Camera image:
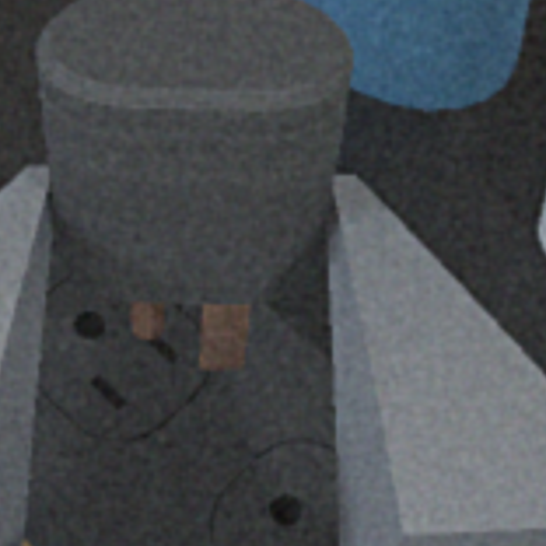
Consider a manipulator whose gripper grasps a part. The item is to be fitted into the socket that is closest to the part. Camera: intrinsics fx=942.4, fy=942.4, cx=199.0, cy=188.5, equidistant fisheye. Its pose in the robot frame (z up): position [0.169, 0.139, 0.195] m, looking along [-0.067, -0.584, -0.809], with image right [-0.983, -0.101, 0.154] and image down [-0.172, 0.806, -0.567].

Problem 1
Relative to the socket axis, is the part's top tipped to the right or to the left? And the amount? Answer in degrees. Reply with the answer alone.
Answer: Left, 9 degrees
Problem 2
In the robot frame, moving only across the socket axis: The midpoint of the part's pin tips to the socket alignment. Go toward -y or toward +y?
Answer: -y
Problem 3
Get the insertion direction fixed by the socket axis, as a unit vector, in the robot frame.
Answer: [0.00, 0.00, -1.00]
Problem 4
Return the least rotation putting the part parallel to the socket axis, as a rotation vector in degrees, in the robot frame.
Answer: [-10, -8, 0]
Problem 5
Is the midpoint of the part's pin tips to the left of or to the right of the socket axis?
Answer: Right
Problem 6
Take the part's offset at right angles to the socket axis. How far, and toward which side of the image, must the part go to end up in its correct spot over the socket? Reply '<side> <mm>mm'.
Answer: left 10.6mm
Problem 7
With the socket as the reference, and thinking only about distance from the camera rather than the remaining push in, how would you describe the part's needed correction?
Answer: Further from the camera
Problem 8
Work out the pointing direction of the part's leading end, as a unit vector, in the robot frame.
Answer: [-0.14, 0.17, -0.97]
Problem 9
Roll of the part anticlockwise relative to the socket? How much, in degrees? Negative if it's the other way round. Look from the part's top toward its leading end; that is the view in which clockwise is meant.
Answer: 42
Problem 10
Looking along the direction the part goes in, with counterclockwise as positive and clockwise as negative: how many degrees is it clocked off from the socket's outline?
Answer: 42°
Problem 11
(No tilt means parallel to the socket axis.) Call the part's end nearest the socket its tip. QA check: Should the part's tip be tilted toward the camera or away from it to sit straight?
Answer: The tip should be tilted 9° away from the camera.
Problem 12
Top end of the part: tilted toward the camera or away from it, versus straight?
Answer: Away
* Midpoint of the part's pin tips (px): (187, 330)
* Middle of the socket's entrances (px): (113, 348)
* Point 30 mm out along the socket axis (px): (130, 258)
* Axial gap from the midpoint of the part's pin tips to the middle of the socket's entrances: 17.9 mm
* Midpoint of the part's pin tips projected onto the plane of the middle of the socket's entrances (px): (172, 377)
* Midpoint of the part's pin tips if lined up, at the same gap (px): (122, 298)
